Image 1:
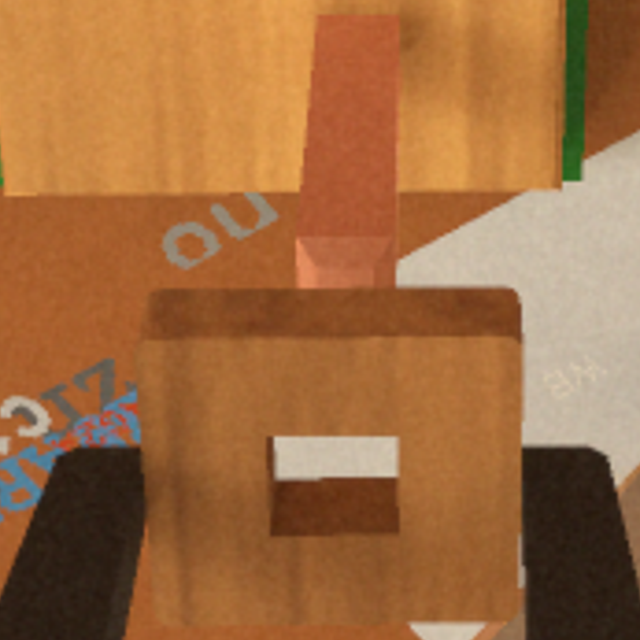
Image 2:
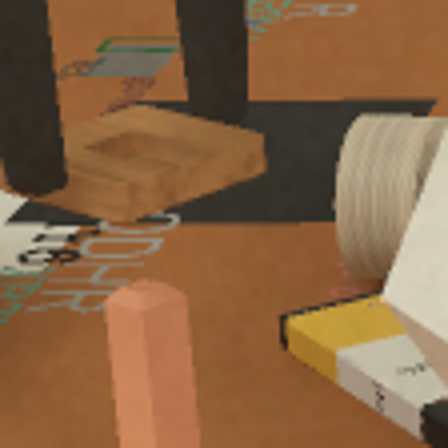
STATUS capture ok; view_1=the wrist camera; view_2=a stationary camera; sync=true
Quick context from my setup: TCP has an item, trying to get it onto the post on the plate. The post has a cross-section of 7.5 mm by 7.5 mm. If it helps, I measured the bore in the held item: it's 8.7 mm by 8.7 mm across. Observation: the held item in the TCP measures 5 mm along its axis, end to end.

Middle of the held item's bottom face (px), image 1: [336, 430]
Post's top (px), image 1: [345, 290]
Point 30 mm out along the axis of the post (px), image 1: [326, 627]
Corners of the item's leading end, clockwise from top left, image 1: [143, 286], [520, 282], [516, 563], [164, 567]
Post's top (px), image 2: [144, 285]
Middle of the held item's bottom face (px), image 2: [132, 181]
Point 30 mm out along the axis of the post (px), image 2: [121, 61]
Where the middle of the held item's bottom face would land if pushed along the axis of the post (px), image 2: [143, 285]
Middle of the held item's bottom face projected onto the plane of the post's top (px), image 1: [344, 289]
